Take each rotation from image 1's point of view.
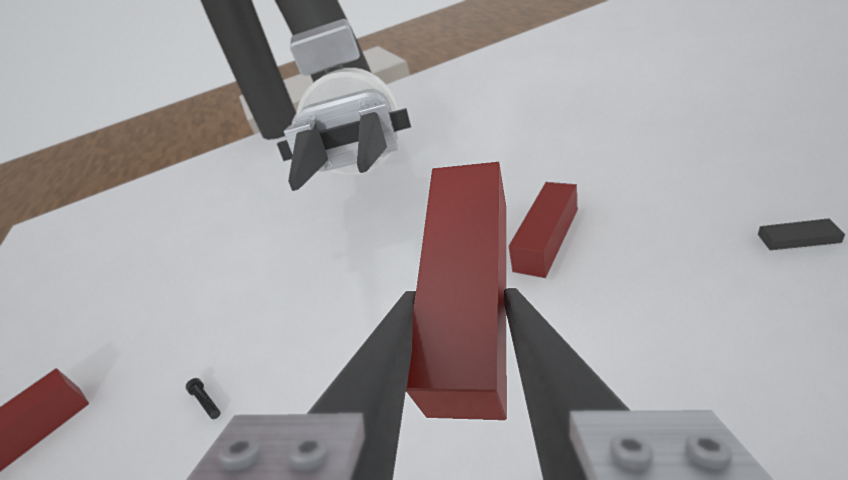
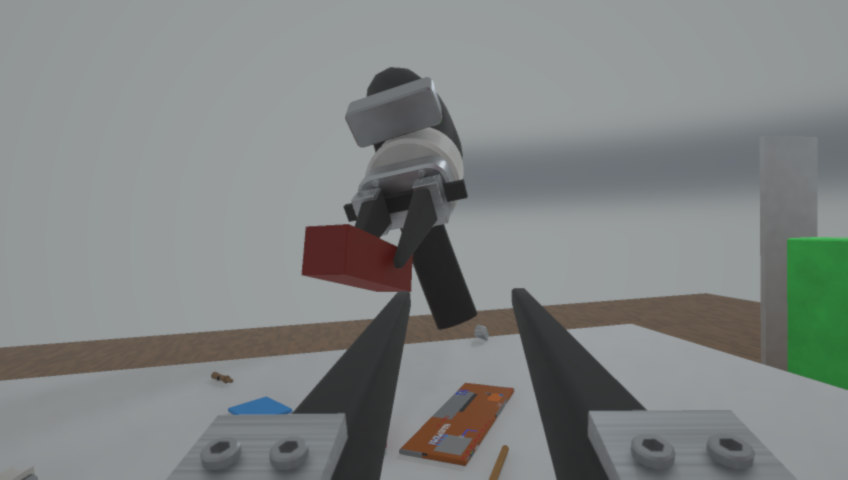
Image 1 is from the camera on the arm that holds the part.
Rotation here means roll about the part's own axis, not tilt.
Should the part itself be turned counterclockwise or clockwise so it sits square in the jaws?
Clockwise
